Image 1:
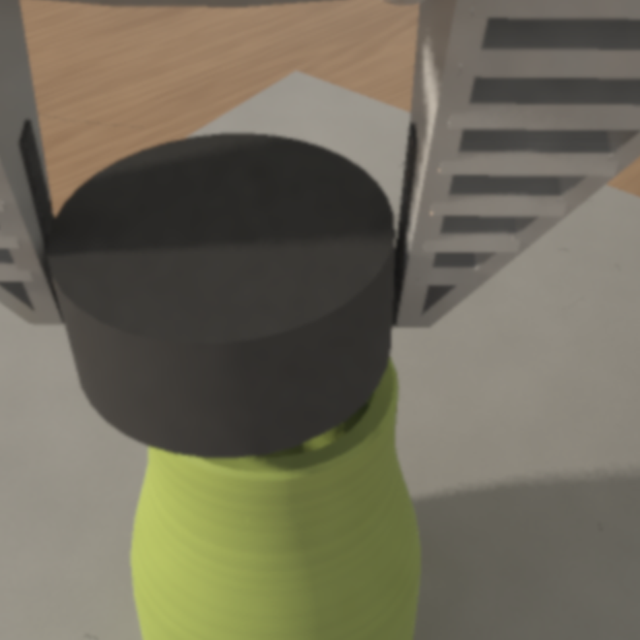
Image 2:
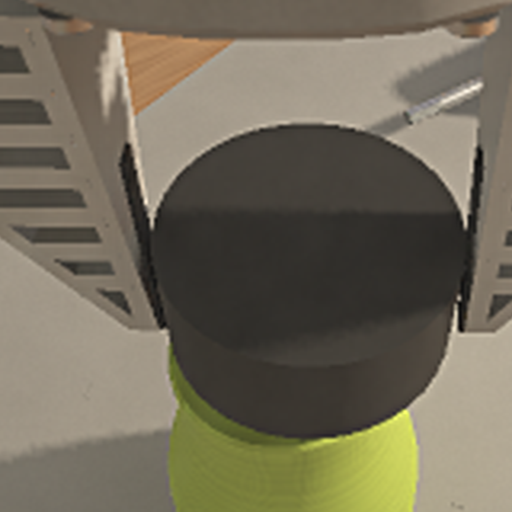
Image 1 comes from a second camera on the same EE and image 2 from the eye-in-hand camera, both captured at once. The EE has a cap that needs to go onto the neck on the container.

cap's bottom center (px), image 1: x=233, y=341
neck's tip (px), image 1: x=269, y=378
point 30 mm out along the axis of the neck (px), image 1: x=263, y=203
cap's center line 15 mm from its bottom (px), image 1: x=224, y=254
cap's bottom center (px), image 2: x=310, y=317
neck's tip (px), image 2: x=282, y=348
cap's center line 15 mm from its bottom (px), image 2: x=310, y=255
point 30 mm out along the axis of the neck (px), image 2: x=270, y=228
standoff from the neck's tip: 7.9 mm
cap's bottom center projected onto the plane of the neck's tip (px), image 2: x=311, y=345
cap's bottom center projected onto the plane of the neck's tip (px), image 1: x=236, y=382
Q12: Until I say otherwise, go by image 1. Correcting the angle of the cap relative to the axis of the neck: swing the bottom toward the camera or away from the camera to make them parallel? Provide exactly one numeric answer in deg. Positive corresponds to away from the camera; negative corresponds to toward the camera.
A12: -1
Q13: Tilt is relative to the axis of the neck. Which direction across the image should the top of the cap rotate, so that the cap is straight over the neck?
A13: Right
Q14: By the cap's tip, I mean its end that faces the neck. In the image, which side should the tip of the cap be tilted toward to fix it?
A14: Left
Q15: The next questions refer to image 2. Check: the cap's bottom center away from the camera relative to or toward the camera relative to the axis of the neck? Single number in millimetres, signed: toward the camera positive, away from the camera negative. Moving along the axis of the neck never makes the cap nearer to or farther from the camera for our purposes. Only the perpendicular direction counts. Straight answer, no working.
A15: -0.2
